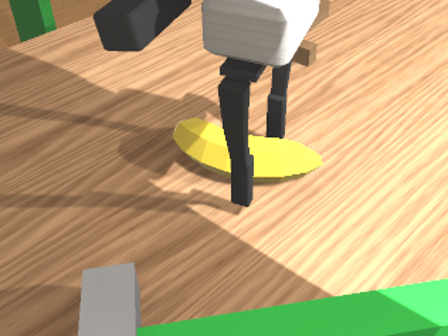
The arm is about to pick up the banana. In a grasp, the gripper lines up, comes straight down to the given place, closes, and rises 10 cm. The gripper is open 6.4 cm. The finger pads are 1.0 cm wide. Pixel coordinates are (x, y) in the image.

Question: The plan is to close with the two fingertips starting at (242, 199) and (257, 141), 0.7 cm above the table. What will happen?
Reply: It's held firmly, and lifts cleanly.
